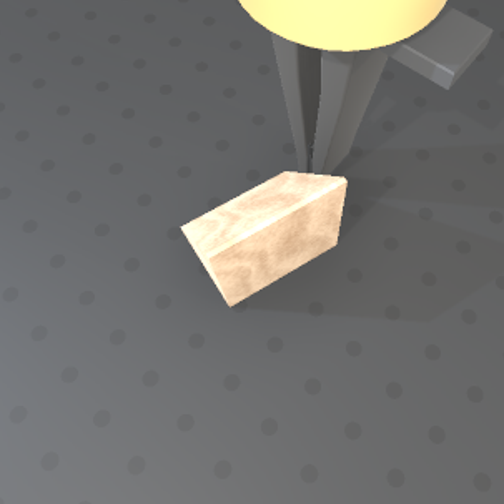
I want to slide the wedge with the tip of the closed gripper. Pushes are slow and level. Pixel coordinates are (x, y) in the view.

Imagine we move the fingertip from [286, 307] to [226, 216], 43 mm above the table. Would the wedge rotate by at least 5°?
Yes.
